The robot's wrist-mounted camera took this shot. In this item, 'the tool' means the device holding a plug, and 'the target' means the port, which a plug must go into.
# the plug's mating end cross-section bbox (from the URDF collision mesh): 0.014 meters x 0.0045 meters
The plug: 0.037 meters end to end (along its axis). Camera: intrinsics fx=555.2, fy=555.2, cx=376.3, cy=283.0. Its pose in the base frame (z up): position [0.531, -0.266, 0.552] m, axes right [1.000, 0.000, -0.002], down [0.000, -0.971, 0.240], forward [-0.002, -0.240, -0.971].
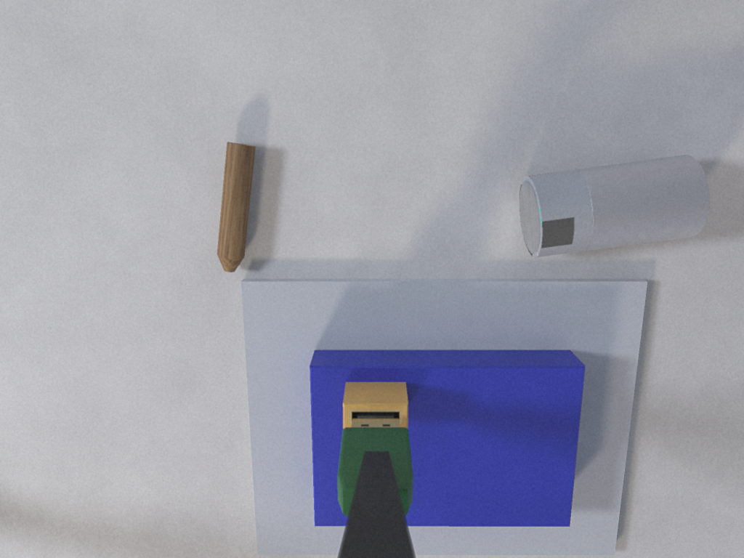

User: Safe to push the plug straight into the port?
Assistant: Yes. It's lined up and straight, so guide it straight in.
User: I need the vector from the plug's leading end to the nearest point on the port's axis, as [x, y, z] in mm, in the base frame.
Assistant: [0.0, 0.0, 0.0]
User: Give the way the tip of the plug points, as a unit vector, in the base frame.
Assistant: [0.00, 0.00, -1.00]
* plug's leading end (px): [375, 425]
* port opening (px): [375, 419]
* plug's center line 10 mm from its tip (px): [375, 442]
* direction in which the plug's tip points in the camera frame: [0.00, -0.24, 0.97]
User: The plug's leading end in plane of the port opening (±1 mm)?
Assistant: no
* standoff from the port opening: 4 mm
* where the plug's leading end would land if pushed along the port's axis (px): [375, 419]
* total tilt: 0.1 degrees
